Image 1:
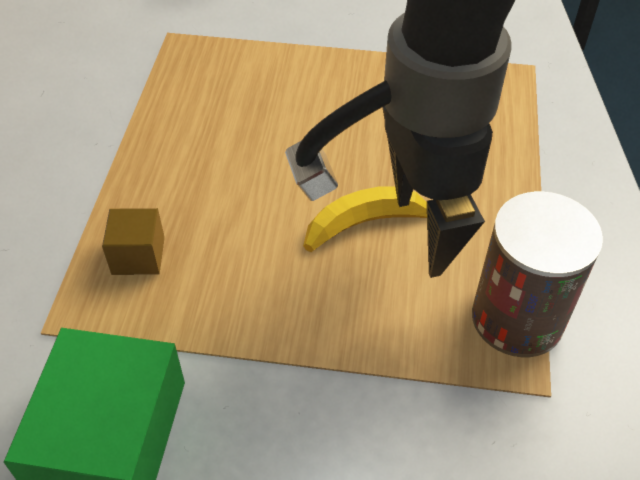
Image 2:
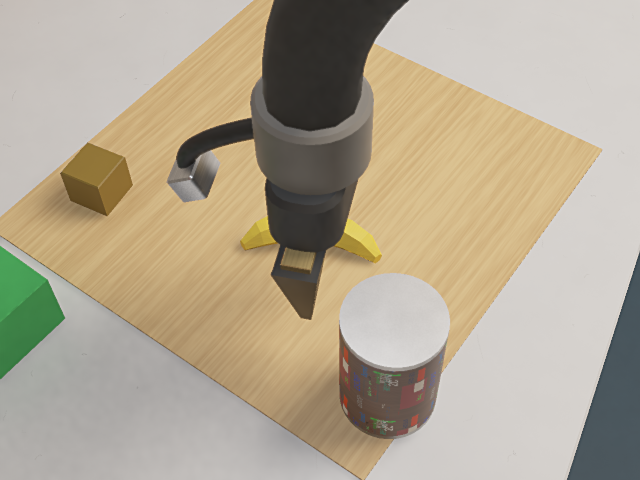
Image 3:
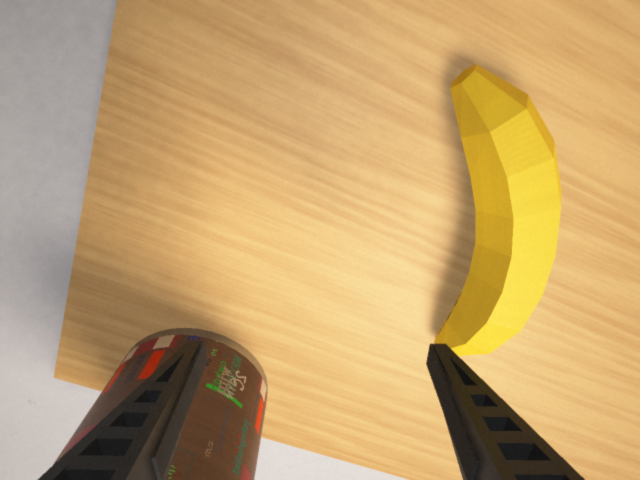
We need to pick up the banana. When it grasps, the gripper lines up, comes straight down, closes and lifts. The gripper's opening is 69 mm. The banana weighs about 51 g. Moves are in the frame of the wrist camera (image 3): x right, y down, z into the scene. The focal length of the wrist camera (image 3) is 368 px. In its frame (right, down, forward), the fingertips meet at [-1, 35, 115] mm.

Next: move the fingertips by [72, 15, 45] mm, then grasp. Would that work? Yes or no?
No

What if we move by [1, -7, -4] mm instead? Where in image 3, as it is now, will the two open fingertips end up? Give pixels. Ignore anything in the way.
[203, 329] and [432, 332]

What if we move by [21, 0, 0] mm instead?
[272, 350] and [493, 353]

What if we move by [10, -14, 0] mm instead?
[236, 306] and [458, 309]

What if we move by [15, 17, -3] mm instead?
[253, 410] and [482, 412]

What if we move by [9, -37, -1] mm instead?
[232, 230] and [456, 233]

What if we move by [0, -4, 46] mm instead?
[238, 310] and [397, 312]
